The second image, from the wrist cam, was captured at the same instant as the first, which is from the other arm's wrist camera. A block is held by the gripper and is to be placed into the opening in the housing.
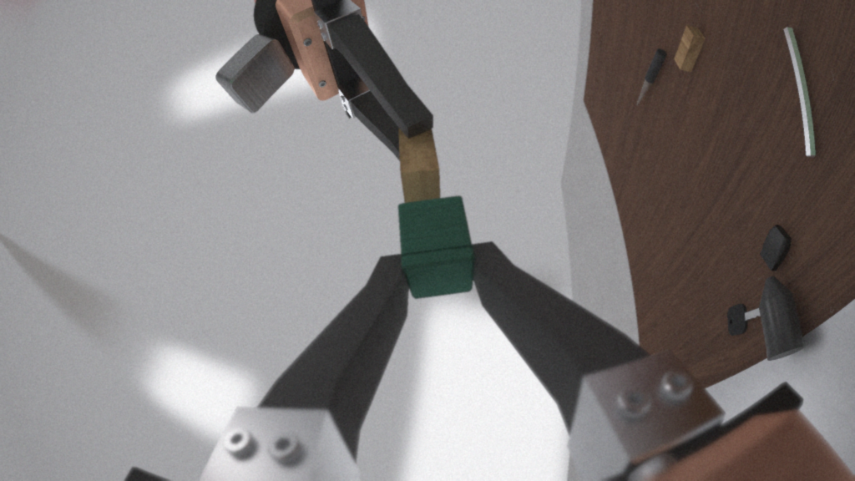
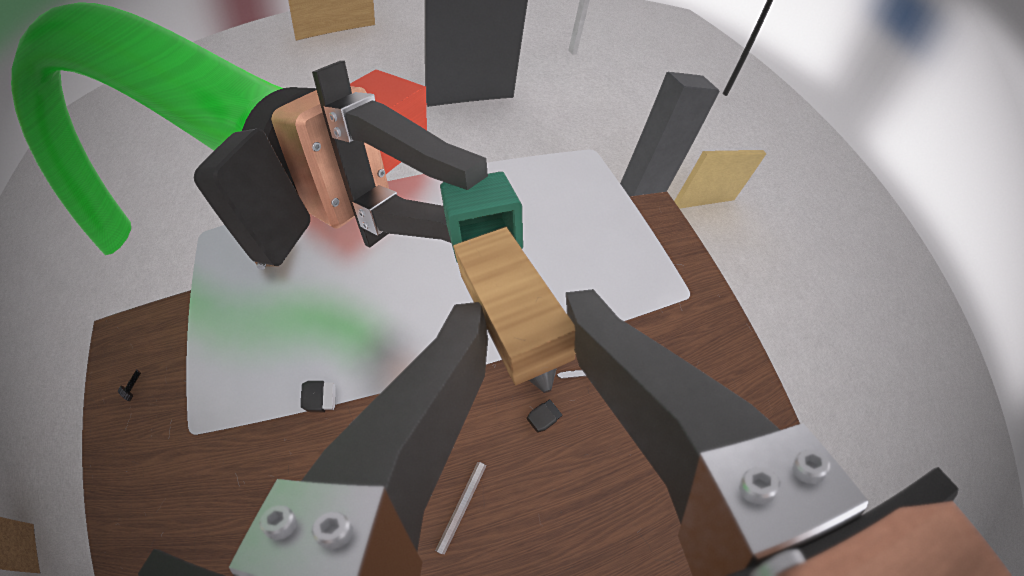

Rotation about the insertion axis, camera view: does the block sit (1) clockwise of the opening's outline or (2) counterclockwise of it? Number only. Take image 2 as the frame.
2
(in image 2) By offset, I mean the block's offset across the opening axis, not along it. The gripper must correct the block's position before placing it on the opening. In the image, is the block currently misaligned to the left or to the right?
To the left
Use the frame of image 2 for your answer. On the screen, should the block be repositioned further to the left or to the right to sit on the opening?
It should be repositioned further to the right.
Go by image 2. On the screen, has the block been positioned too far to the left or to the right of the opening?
It has been positioned too far to the left.
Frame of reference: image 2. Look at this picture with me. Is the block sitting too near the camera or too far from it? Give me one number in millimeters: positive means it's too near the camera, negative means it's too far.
+3 mm
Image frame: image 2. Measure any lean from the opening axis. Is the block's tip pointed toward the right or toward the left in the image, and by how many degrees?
Toward the left, 7.3°
